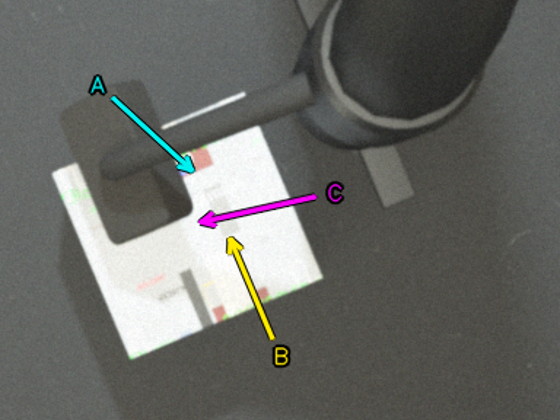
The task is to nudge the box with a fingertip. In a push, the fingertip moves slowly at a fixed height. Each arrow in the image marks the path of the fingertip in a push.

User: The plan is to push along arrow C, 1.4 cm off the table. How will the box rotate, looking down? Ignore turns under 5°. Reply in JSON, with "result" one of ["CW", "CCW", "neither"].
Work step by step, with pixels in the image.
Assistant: The push goes from (314, 196) to (201, 222).
In the image, it goes mostly left.
The center of mass is at (187, 225).
The push's line passes through the center of mass.
Pushing left, through the center of mass, slides it with almost no turn.
Answer: {"result": "neither"}
